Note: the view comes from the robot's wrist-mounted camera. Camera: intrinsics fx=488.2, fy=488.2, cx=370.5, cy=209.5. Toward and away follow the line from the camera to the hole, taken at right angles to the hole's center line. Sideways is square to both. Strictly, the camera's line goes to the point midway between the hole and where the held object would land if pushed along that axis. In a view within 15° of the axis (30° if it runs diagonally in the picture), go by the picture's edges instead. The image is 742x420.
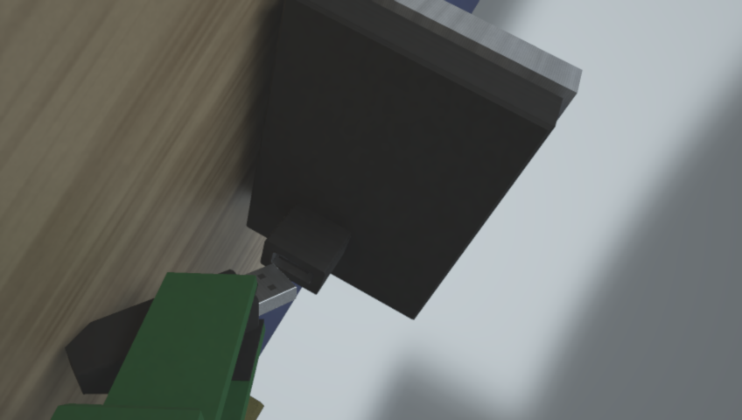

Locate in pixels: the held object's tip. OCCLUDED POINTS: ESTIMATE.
[284, 280]
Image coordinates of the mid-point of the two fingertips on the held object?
[219, 300]
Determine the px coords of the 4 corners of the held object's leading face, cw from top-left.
[273, 262], [297, 286], [296, 299], [273, 274]
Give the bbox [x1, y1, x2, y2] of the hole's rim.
[270, 251, 313, 284]
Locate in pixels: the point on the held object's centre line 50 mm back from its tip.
[85, 365]
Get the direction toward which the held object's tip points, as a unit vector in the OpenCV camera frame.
[0.75, -0.28, 0.60]
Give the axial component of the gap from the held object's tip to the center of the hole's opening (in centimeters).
0.4 cm
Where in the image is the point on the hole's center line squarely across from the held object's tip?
[284, 278]
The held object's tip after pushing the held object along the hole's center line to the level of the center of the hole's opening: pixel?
[292, 270]
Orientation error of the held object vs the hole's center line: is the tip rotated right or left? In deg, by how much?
right, 28°
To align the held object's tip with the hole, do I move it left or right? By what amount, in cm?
left, 0.1 cm
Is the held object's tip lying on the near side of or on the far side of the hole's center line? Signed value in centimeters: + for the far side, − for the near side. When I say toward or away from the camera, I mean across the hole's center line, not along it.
0.1
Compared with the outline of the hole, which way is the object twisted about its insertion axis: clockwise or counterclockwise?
It's twisted counterclockwise.
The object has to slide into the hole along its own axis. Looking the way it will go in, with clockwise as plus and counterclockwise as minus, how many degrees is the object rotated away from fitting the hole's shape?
-18°
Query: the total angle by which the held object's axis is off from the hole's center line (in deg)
29°
